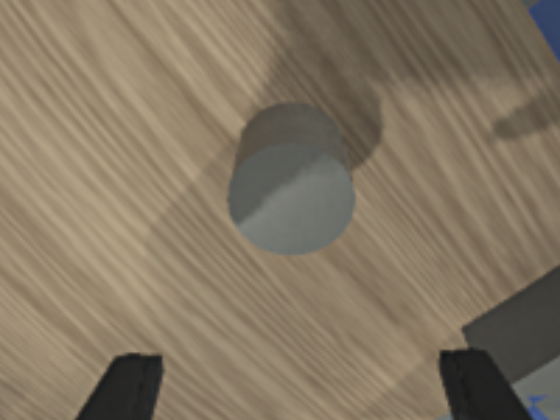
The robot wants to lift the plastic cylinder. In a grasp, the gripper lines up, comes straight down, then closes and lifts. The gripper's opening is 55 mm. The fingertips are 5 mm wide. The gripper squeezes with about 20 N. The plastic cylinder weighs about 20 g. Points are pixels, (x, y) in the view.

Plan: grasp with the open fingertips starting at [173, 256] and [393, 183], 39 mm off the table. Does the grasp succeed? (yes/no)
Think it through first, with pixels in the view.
Way in: clear.
Between the pads: nothing. They close 9 mm short of it.
Answer: no
